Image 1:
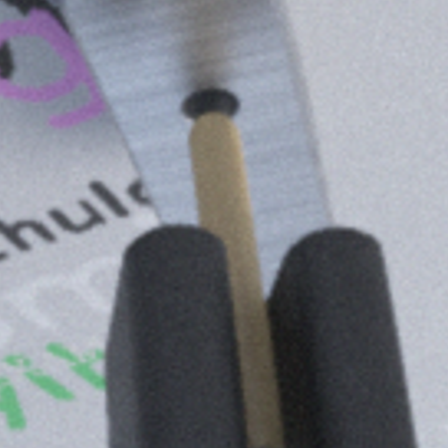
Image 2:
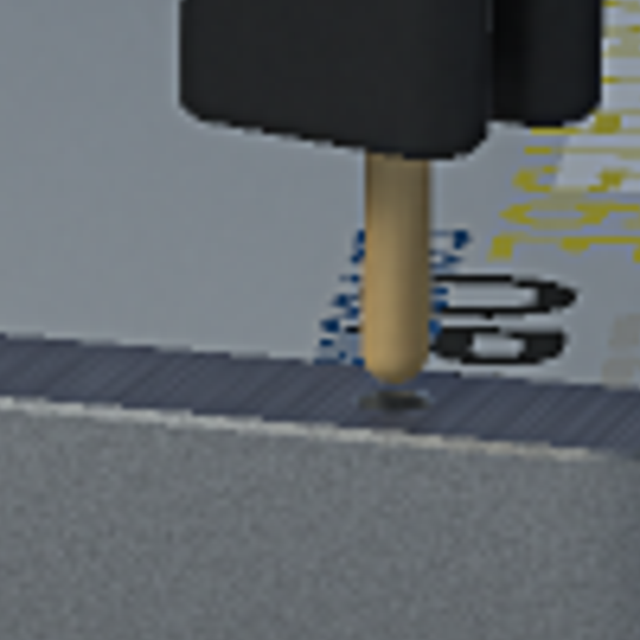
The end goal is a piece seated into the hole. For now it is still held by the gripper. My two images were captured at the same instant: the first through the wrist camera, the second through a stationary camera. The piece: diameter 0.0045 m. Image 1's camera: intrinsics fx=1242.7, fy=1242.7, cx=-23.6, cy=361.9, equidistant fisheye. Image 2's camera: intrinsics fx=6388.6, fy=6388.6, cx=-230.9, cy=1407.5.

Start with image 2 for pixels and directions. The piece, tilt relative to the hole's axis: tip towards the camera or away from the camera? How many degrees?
0.3 degrees away

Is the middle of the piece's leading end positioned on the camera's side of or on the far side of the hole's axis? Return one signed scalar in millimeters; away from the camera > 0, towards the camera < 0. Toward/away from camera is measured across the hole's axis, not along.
0.1
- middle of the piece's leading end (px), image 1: (211, 119)
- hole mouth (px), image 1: (210, 107)
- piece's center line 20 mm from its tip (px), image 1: (239, 322)
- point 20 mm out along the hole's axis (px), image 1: (236, 308)
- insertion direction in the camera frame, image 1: [0.00, -0.89, 0.47]
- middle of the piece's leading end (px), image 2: (395, 381)
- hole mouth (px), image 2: (394, 400)
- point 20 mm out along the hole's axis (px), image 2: (401, 100)
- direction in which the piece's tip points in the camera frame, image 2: [0.02, 0.91, 0.41]
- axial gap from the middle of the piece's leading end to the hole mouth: 1.3 mm
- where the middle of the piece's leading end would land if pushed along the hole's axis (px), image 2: (394, 400)
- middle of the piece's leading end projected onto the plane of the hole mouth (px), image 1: (209, 107)

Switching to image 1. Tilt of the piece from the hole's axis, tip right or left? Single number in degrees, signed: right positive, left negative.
-0.3

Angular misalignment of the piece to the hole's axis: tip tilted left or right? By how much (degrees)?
0.3 degrees left
